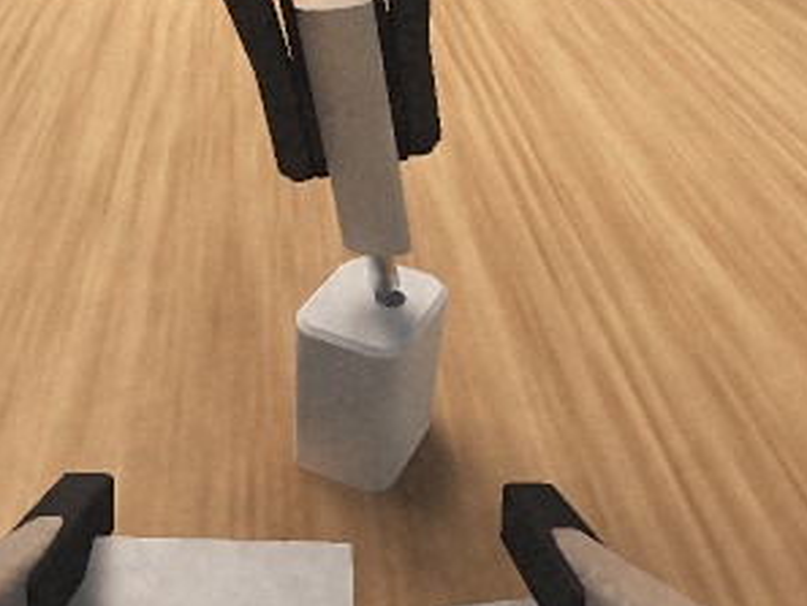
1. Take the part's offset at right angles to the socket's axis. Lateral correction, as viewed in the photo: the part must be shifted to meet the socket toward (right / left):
Right

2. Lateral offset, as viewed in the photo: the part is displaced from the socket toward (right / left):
Left

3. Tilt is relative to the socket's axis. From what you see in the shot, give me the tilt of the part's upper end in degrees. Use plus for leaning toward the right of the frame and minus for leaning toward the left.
-13°
